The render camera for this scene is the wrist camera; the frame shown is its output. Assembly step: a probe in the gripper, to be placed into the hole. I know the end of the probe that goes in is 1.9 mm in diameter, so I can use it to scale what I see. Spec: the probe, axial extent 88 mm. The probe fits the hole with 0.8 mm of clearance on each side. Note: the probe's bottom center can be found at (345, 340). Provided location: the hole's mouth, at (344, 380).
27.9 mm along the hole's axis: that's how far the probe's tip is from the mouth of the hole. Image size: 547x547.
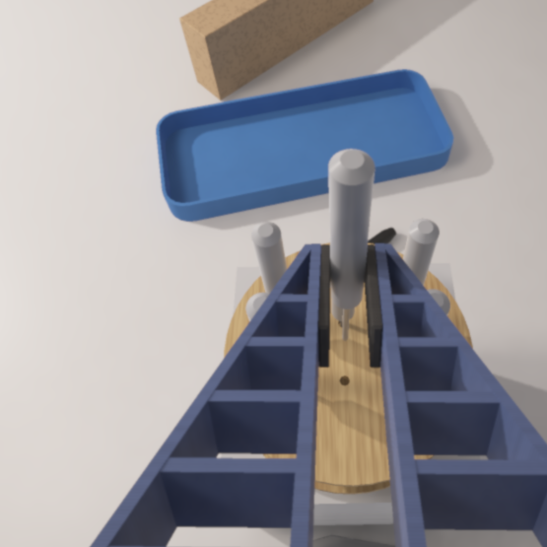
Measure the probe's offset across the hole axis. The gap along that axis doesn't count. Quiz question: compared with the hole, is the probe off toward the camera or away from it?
Away from it
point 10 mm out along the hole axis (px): (345, 371)
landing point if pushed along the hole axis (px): (344, 369)
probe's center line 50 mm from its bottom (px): (348, 264)
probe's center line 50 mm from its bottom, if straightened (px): (348, 264)
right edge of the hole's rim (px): (349, 381)
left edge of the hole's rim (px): (339, 380)
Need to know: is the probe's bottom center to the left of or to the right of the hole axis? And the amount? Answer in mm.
left, 0.4 mm
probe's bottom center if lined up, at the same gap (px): (345, 353)
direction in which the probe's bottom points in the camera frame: [0.01, 0.53, 0.85]
